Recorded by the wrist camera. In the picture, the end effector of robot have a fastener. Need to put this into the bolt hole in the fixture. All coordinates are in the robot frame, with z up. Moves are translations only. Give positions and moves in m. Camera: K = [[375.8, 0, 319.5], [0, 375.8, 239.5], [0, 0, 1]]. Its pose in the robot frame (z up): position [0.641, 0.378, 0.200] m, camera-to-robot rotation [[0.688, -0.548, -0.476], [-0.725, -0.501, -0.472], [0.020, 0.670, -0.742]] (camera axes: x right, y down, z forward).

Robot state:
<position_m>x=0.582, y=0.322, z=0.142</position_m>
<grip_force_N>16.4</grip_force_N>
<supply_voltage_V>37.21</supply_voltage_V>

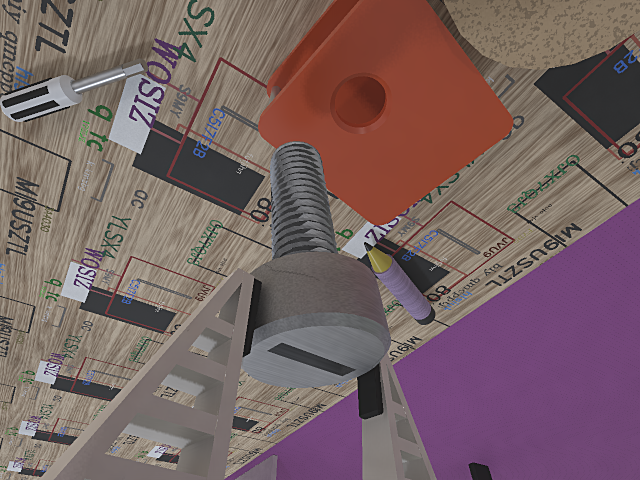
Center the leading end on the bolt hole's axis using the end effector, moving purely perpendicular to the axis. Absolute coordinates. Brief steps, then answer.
Now at x=0.582, y=0.322, z=0.142
Move by x=0.027, y=-0.011, z=0.000
x: 0.582 + 0.027 = 0.609
y: 0.322 - 0.011 = 0.311
z: 0.142 + 0.000 = 0.142
Final answer: x=0.609, y=0.311, z=0.142

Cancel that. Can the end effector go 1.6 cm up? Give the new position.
x=0.582, y=0.322, z=0.158
